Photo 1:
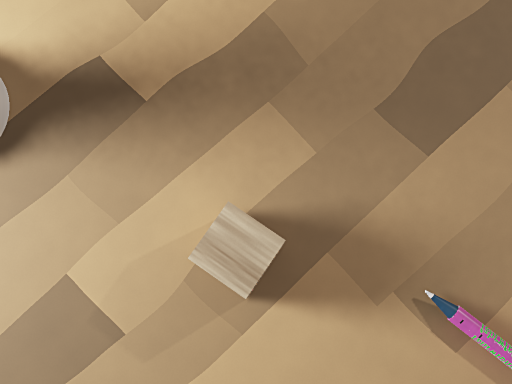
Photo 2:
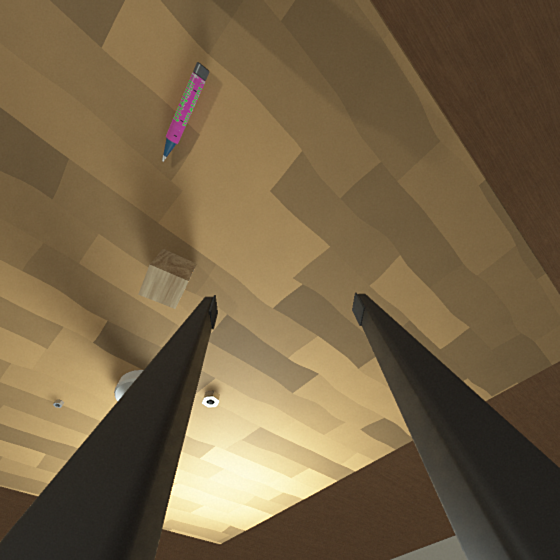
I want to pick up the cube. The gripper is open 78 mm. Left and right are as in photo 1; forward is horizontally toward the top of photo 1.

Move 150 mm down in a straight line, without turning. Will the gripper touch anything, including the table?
No
